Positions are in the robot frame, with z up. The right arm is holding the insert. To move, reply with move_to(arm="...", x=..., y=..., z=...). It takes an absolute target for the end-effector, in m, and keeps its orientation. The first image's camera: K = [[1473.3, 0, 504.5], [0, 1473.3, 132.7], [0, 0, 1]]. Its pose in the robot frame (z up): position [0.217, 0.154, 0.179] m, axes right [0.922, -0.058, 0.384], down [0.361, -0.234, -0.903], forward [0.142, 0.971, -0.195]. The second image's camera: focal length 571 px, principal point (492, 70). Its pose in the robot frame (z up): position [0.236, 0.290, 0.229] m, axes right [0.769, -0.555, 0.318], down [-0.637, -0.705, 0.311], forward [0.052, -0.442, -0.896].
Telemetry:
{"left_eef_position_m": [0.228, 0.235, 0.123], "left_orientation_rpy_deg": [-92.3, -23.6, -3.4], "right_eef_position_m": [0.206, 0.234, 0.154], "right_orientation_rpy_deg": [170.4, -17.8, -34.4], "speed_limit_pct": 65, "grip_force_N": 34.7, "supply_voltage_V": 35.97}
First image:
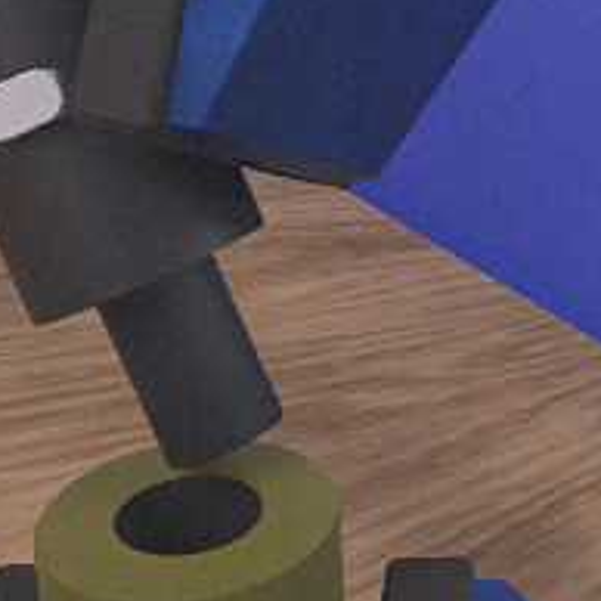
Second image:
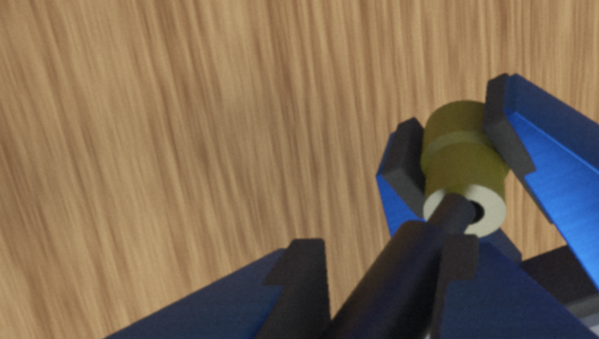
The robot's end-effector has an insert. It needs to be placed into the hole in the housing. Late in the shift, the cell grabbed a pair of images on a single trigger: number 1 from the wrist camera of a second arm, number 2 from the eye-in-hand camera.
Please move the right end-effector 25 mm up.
move_to(arm="right", x=0.206, y=0.234, z=0.179)
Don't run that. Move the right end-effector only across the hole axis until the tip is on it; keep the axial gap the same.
move_to(arm="right", x=0.205, y=0.230, z=0.153)
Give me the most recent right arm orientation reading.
[170.4, -17.8, -34.4]
